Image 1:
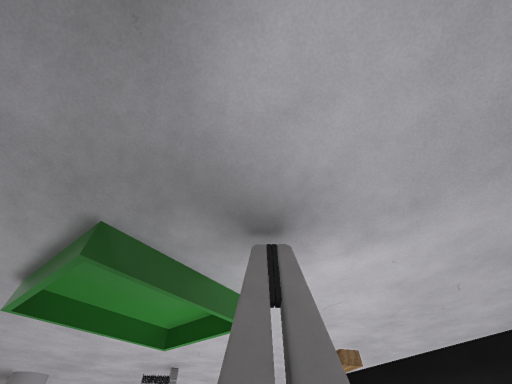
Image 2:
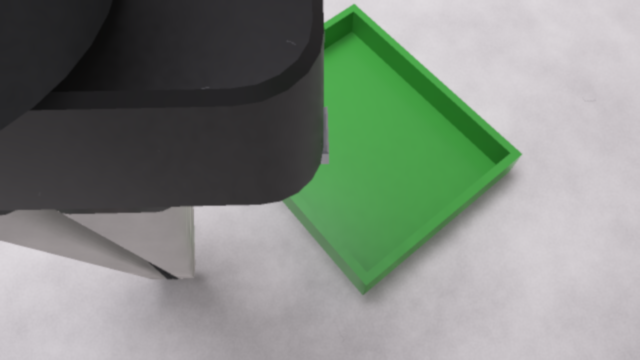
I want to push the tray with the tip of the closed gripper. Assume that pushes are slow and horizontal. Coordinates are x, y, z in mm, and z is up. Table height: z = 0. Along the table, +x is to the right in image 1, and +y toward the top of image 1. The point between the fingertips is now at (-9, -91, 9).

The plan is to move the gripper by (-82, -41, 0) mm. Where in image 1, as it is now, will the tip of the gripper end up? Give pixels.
(137, 287)

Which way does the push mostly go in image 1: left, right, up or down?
left

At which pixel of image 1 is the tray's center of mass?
(143, 299)

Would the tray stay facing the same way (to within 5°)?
No.
